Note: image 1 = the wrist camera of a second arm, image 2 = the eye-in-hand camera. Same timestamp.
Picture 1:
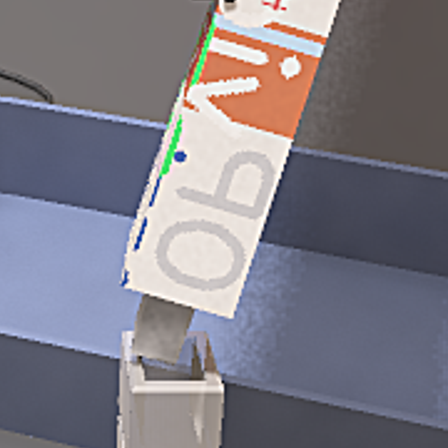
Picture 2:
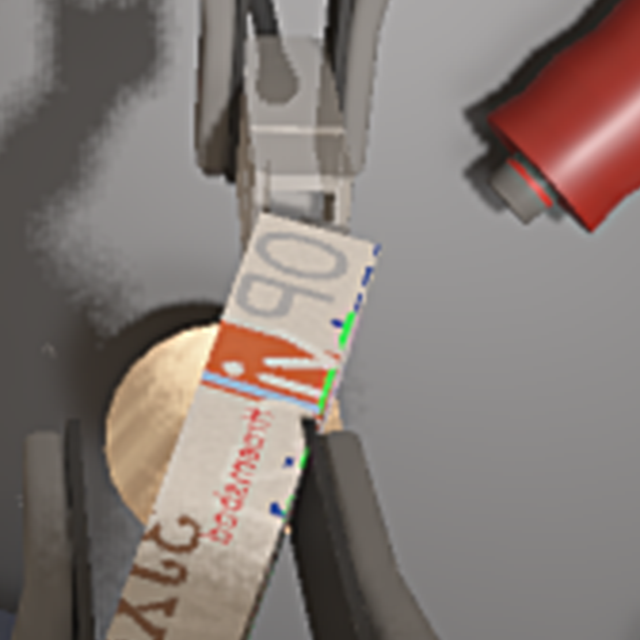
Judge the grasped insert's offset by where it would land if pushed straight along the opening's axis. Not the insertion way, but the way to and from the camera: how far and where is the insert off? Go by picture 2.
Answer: 1.9 mm too far from the camera
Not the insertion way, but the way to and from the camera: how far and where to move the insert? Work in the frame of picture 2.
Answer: 1.9 mm closer to the camera
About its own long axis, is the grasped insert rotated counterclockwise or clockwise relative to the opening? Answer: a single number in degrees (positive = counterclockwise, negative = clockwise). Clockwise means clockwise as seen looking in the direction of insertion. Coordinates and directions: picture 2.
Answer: -8.1
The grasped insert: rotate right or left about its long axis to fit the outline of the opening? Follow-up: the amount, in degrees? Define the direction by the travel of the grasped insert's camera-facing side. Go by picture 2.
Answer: Left, 8.1 degrees
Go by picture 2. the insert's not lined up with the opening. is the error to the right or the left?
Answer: to the right
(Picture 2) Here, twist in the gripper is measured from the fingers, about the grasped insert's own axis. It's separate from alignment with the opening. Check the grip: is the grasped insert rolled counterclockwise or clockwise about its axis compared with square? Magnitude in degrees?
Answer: Clockwise, 7.9 degrees
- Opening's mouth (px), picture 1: (171, 357)
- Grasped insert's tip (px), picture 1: (154, 343)
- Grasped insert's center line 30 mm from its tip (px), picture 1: (250, 62)
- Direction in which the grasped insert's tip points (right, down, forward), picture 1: [-0.25, 0.84, 0.47]
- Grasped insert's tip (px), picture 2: (315, 258)
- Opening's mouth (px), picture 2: (299, 239)
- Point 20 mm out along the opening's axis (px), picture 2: (315, 352)
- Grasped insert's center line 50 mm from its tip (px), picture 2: (197, 587)
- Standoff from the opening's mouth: 0.9 mm
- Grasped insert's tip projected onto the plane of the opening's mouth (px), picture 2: (315, 253)
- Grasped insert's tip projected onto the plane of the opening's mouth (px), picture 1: (153, 350)
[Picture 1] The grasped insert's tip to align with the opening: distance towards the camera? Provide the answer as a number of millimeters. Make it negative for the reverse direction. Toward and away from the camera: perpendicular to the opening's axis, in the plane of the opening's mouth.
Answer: 1.4
